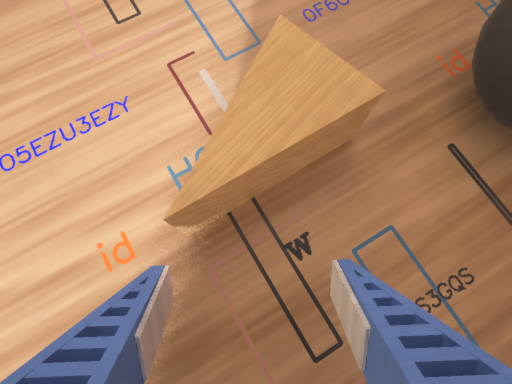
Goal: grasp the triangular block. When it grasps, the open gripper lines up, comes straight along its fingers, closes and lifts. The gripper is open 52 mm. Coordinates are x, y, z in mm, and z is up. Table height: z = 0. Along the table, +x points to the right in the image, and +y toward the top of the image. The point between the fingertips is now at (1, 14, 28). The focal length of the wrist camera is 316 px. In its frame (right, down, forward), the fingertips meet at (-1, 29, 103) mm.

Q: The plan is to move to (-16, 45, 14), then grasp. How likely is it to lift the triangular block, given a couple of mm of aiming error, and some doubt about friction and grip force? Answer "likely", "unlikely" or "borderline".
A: likely

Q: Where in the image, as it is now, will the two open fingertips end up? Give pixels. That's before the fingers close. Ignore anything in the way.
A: (144, 200) and (275, 197)

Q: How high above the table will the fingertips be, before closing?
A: 14 mm

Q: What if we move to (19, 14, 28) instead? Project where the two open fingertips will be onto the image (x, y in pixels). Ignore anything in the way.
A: (230, 283) and (387, 277)

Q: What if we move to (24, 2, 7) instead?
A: (245, 315) and (381, 310)

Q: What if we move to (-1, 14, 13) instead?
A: (179, 282) and (318, 277)

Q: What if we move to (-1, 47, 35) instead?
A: (169, 180) and (325, 175)

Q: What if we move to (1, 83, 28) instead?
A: (185, 96) and (319, 93)
